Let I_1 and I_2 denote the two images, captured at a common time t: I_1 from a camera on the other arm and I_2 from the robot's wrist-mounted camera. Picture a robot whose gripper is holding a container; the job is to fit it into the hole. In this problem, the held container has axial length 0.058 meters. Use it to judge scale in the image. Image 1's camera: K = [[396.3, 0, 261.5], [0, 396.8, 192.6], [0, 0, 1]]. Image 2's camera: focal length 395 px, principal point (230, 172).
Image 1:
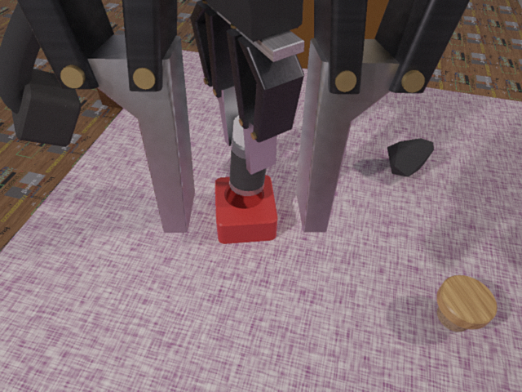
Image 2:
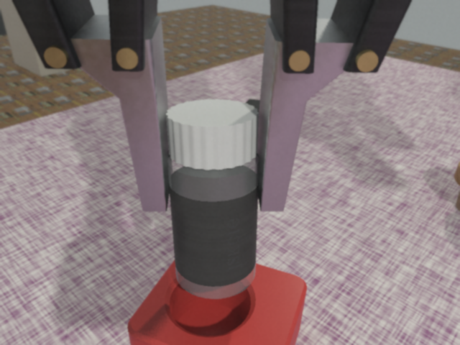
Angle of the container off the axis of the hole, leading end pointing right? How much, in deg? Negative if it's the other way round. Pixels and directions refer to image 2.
1
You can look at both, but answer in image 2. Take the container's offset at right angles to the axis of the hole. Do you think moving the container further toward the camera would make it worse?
No
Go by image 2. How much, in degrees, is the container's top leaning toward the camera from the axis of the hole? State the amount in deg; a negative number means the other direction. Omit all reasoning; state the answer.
-6
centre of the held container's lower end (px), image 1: (246, 185)
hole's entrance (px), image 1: (244, 193)
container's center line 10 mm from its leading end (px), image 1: (247, 176)
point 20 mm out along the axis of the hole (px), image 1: (244, 176)
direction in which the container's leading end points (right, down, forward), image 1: [-0.10, 0.72, 0.68]
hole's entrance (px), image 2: (210, 297)
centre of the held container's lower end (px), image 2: (215, 274)
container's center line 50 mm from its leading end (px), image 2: (213, 139)
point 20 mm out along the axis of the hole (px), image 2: (210, 256)
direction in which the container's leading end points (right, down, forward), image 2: [0.00, 0.90, 0.44]
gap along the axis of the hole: 10 mm
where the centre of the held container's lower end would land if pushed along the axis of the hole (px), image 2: (215, 295)
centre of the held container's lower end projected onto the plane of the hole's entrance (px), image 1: (246, 194)
